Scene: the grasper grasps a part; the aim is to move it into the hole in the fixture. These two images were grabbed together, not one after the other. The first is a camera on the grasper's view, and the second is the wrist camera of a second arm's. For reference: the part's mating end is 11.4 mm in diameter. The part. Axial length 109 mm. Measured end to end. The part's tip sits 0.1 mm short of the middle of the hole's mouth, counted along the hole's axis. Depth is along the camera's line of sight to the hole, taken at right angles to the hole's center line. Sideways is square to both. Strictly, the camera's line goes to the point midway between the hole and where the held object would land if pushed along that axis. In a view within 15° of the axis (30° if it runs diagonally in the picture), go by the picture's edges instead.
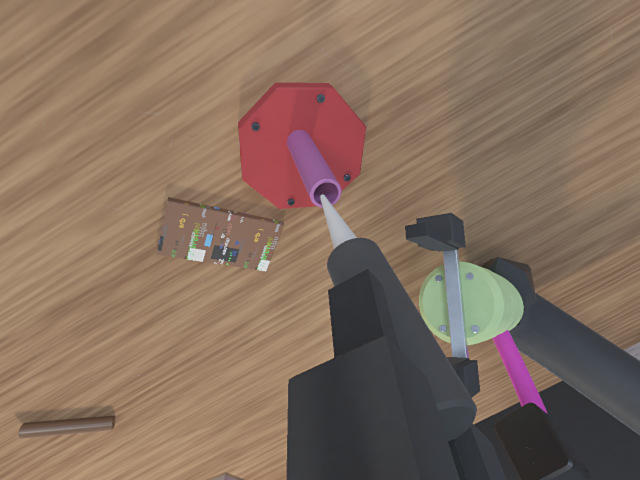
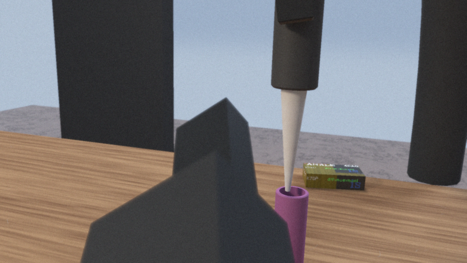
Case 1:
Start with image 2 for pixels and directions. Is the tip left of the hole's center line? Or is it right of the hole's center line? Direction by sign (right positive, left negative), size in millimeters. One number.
-2.1
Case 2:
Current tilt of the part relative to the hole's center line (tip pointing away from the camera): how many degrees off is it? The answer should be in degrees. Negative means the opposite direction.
0
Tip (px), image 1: [322, 196]
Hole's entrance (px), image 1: [326, 193]
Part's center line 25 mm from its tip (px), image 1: [337, 226]
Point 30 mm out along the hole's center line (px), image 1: [344, 229]
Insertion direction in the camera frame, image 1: [-0.23, -0.57, 0.79]
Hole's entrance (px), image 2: [292, 191]
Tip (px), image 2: [287, 190]
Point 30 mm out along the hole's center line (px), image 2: [296, 126]
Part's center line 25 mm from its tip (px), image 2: [291, 137]
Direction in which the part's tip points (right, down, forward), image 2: [-0.03, 0.97, 0.23]
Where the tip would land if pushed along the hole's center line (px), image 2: [287, 191]
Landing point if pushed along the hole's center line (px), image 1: [322, 196]
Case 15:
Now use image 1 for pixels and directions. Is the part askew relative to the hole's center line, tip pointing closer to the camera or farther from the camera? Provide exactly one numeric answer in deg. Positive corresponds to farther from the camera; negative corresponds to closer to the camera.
0
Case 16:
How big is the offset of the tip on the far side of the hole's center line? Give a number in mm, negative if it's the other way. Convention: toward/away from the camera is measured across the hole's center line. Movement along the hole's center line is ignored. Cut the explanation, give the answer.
0.4
